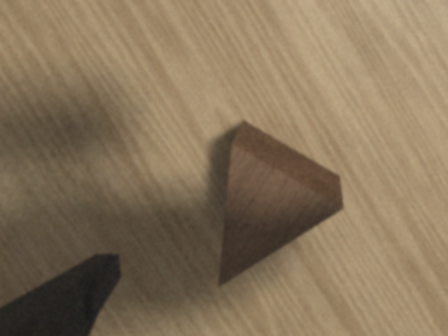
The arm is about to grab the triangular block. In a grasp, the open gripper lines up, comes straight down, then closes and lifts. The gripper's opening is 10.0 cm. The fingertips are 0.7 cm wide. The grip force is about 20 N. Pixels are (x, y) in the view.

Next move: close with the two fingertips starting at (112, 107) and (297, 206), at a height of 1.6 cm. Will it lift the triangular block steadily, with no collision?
No.
